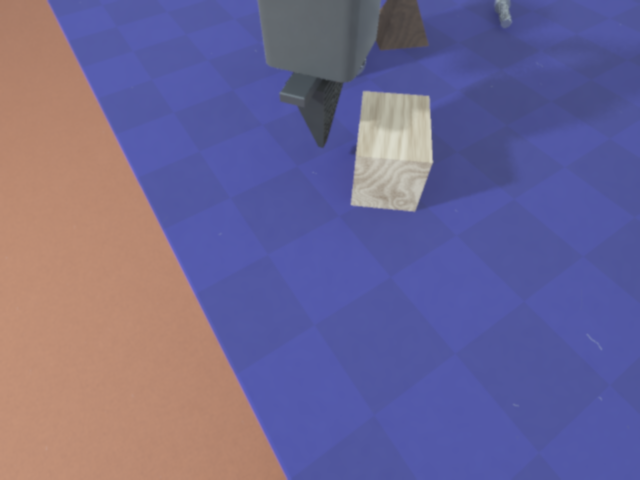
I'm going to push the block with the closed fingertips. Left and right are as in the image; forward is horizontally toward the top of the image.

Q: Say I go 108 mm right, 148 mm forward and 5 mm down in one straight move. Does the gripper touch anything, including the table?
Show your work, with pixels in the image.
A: Path of the gripper's tip: [322, 143] to [431, 41]
Height above the table: 16 mm to 11 mm
Nothing is in the way.
Answer: No
